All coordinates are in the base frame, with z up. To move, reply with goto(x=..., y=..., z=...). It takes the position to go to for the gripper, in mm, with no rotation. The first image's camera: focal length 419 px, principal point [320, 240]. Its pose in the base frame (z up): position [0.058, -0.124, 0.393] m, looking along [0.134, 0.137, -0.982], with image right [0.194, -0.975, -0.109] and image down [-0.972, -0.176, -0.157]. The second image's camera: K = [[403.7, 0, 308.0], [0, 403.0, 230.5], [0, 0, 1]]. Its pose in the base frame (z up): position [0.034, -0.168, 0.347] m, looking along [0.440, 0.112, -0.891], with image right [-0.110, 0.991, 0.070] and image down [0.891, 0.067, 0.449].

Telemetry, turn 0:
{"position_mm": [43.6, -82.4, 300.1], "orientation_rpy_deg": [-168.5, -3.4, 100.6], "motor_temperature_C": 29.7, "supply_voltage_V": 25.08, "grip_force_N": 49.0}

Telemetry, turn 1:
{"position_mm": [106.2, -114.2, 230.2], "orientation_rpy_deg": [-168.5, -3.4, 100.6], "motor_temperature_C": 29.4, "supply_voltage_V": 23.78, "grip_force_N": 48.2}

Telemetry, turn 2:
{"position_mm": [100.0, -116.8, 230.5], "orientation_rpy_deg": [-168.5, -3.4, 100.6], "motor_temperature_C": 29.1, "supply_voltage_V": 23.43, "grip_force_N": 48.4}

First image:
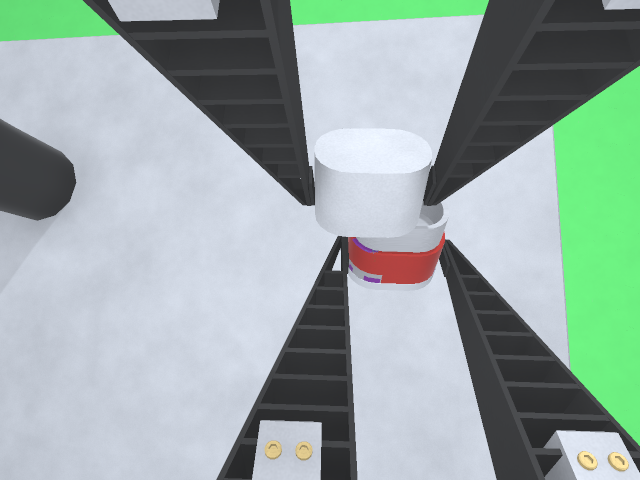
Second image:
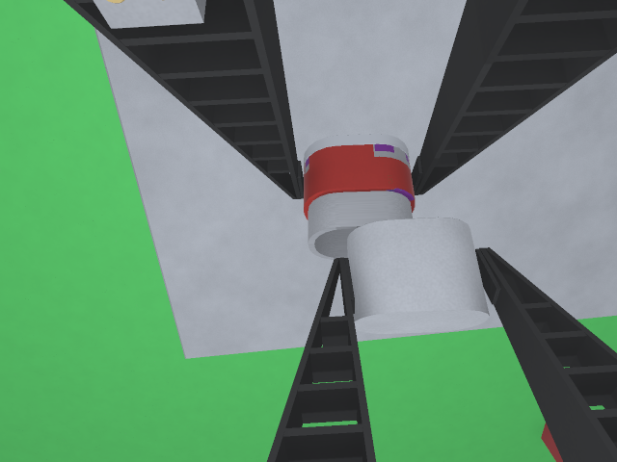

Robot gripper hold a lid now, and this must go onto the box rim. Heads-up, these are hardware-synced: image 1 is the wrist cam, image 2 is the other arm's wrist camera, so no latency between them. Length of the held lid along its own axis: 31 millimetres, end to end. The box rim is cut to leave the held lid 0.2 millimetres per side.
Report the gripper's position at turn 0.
[43.6, -82.4, 300.1]

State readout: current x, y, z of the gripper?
[100.0, -116.8, 230.5]

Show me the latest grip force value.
48.4 N

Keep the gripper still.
goto(x=100.0, y=-116.8, z=230.5)
